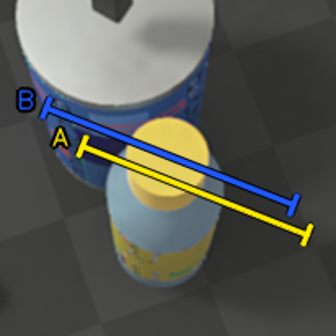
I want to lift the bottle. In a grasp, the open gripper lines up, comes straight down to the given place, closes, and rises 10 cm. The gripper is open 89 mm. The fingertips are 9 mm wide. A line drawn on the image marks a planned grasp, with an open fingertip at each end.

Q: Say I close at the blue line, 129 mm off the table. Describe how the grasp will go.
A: The fingers miss it, and close on air.
